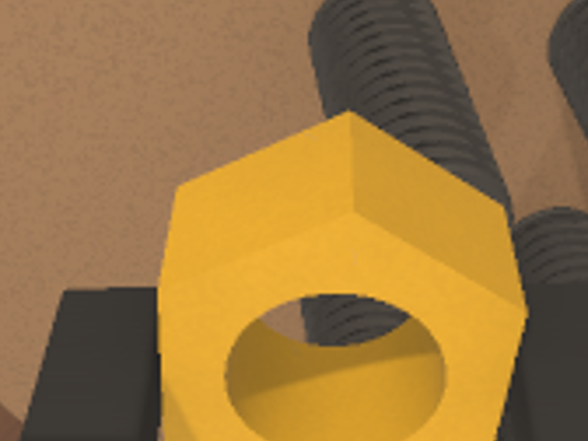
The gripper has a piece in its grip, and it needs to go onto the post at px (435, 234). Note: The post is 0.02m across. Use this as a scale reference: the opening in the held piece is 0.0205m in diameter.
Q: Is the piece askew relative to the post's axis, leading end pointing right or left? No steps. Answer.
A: right
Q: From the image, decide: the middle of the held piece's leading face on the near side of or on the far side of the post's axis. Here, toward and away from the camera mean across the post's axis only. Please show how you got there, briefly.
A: Leading end at (334, 271), post at (435, 234)
Gap along the axis ≈ 14.0 mm
Pushed straight on, it lands at (317, 189)
Its miss has a component of 74.4 px to the near side
Scale that way ≈ 6.76 px/mm
Offset = 74.4 / 6.76 = 11.0 mm
Answer: near side
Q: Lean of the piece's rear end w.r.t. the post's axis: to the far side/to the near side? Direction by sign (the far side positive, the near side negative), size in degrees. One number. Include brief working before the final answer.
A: If it were straight, the piece would be seen about 42° from end-on
It's seen about 36° from end-on
Its rear end leans 42 - 36 = 6° to the near side, so its leading end points to the far side
Answer: -6
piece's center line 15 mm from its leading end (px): (335, 367)
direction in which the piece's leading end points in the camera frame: [0.00, -0.68, 0.73]
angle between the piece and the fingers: 0 degrees
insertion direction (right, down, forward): [-0.13, -0.74, 0.66]
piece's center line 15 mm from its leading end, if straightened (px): (355, 375)
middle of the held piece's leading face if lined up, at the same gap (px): (460, 315)
